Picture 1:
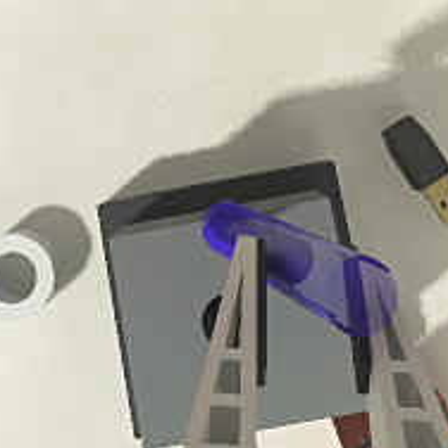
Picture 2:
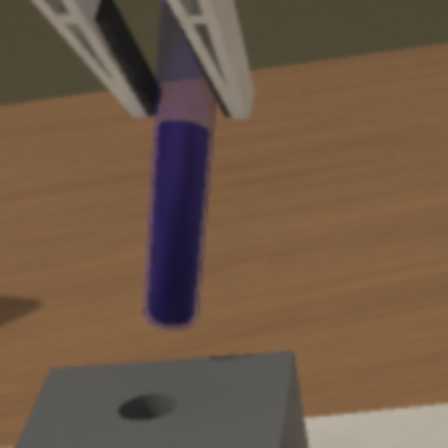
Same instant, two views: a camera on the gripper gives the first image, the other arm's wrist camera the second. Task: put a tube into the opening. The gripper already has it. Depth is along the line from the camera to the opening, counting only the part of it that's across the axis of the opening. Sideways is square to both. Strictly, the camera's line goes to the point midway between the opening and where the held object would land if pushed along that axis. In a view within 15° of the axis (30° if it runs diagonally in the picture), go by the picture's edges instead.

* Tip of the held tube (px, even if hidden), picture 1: (225, 226)
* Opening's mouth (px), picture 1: (228, 321)
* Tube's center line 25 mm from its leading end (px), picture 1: (258, 243)
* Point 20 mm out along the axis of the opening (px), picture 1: (228, 338)
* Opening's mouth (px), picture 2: (148, 406)
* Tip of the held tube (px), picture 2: (170, 318)
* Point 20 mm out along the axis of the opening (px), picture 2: (129, 317)
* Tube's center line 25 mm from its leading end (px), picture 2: (178, 212)
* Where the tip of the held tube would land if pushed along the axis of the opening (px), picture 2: (179, 361)
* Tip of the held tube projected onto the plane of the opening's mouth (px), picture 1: (225, 223)

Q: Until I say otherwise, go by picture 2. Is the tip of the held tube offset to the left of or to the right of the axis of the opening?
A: Right

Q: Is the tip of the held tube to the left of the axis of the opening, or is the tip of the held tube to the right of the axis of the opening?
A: Right

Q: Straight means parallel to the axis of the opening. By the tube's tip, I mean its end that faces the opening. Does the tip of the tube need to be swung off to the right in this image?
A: Yes.

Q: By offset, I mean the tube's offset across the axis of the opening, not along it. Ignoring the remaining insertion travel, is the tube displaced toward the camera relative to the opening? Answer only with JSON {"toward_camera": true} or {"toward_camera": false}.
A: {"toward_camera": false}

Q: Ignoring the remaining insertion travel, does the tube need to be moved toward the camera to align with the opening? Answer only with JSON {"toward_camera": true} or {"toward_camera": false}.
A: {"toward_camera": true}

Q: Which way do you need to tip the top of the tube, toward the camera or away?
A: away

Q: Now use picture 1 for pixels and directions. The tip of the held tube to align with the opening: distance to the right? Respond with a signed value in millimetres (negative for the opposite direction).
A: 0.3

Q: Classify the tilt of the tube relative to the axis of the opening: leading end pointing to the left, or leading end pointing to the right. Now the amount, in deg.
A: 15 degrees left

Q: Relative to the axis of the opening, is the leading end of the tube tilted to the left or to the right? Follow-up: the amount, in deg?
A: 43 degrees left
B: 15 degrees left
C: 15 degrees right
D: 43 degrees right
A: B

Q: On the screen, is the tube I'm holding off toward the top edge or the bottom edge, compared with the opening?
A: top
